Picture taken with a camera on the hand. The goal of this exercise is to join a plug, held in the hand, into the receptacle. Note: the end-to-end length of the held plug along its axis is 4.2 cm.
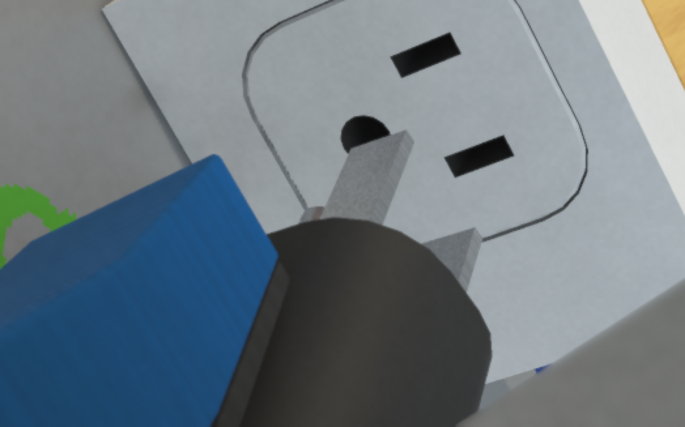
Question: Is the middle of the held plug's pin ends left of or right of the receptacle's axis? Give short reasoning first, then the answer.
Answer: Tip at x=374, y=205, receptacle at x=411, y=122
Gap along the axis ≈ 17.6 mm
Pushed straight in, it lands at x=423, y=129
Its miss has a component of 11.3 px right
Scale that way ≈ 8.95 px/mm
Offset = 11.3 / 8.95 = 1.3 mm
So: right

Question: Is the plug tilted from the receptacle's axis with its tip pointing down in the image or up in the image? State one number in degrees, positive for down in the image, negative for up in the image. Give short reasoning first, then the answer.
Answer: Tip at x=374, y=205
20 mm back along its center line: x=312, y=361
If it were straight, that would be at x=302, y=317
The difference has a component of 47.2 px down in the image
At about 10.15 px/mm, that's 47.2 / 10.15 = 4.7 mm
Its back end leans asin(4.7 / 20) = 14° that way, so its tip points up in the image
So: -14

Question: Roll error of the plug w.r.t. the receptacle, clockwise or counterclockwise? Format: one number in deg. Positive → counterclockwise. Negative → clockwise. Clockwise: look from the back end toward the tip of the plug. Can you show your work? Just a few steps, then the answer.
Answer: Across its tip, its midline runs from x=335, y=151 to x=412, y=256
Matched to the receptacle, that would run from x=335, y=151 to x=412, y=256
So it's rolled about 0°
So: 0

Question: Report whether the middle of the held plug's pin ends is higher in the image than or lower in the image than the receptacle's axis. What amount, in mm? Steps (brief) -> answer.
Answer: Tip at x=374, y=205, receptacle at x=411, y=122
Gap along the axis ≈ 17.6 mm
Pushed straight in, it lands at x=423, y=129
Its miss has a component of 6.5 px down in the image
Scale that way ≈ 8.38 px/mm
Offset = 6.5 / 8.38 = 0.8 mm
So: 0.8 mm lower

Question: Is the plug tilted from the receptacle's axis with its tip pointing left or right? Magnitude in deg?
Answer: 1° left
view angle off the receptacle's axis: 29°
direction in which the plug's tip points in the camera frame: [0.19, -0.56, 0.81]
